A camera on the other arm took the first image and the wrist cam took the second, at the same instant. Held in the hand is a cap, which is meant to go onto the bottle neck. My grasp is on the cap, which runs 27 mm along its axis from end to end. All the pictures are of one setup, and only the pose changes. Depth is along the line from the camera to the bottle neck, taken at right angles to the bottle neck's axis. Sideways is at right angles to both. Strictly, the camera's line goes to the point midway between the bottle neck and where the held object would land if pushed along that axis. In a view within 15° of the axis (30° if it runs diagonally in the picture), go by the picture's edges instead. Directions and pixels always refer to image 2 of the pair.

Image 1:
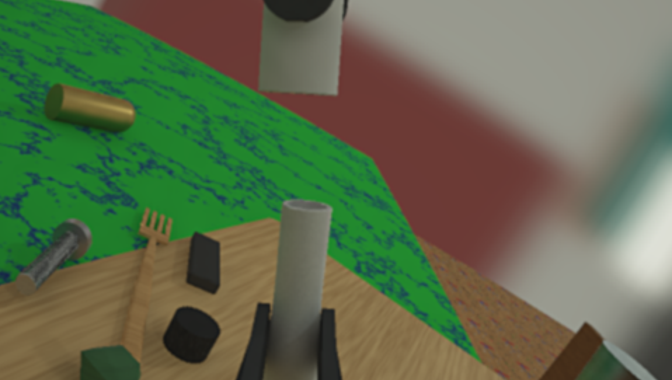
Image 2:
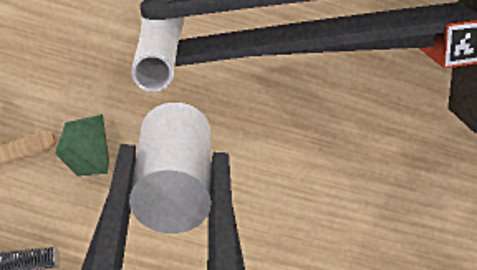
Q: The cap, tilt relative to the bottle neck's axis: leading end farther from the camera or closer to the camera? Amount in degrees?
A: Closer, 3 degrees
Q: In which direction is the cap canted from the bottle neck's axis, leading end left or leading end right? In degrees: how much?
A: 0 degrees

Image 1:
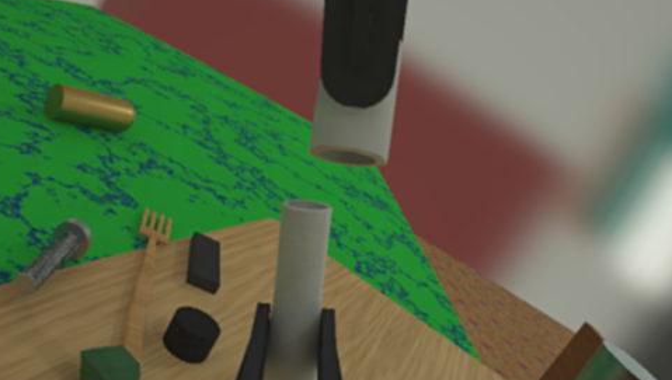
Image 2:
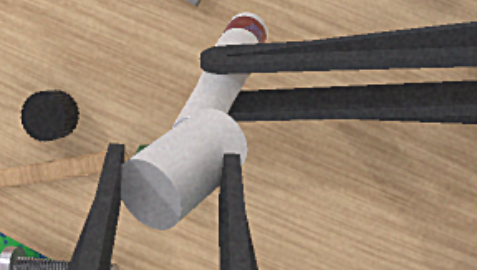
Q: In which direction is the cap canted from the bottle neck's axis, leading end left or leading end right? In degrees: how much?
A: Right, 17 degrees
